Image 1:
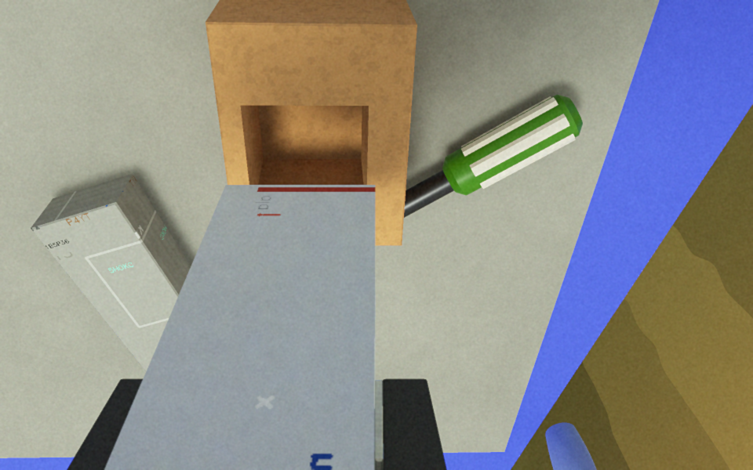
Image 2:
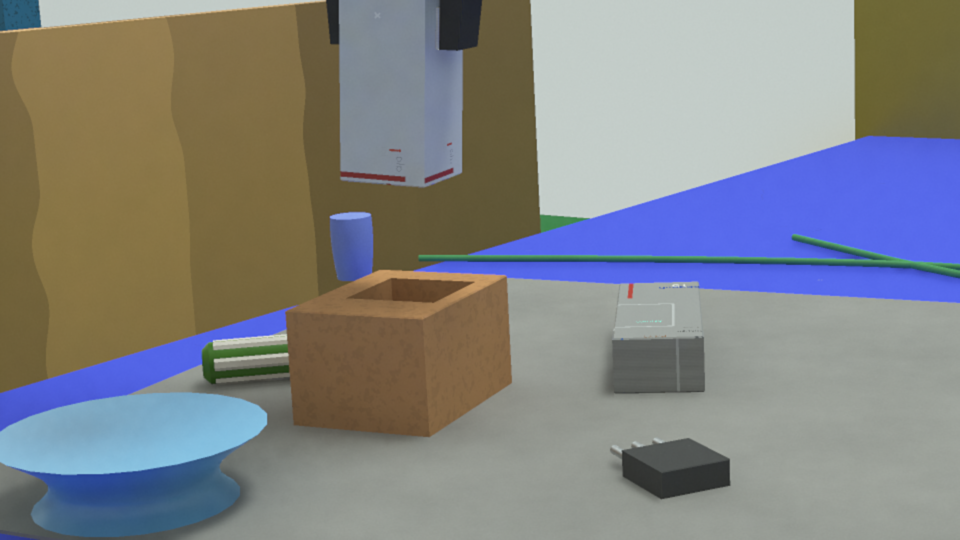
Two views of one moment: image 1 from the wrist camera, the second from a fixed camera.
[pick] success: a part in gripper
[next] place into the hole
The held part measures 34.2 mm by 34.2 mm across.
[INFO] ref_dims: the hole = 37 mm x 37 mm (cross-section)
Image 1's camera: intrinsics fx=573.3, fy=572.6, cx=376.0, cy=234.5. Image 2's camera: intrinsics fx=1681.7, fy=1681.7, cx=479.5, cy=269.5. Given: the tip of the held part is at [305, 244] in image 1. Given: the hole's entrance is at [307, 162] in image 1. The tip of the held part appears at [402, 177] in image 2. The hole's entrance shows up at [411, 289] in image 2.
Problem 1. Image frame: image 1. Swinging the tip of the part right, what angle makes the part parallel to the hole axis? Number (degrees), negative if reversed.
-4
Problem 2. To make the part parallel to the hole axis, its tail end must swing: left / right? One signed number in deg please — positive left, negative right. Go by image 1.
-4
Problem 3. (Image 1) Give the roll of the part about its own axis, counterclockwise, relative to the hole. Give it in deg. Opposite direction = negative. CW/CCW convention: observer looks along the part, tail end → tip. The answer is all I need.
2
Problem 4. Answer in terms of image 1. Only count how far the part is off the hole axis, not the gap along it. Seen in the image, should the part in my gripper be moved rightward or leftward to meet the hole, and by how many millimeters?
Leftward, 1 mm
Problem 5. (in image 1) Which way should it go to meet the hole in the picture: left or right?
Left
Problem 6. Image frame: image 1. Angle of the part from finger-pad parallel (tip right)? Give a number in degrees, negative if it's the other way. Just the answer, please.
0
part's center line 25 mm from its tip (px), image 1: [294, 313]
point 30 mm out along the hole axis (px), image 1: [303, 215]
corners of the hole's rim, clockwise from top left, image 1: [240, 105], [368, 105], [366, 212], [252, 213]
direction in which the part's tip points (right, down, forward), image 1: [0.00, -0.58, 0.82]
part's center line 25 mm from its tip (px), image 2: [402, 111]
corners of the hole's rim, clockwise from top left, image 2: [345, 298], [391, 277], [475, 281], [433, 302]
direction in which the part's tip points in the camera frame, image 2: [-0.01, 0.97, 0.23]
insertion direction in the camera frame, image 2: [0.05, 0.98, 0.20]
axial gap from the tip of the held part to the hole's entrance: 44 mm
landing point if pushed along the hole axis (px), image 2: [408, 290]
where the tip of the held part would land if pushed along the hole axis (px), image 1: [310, 161]
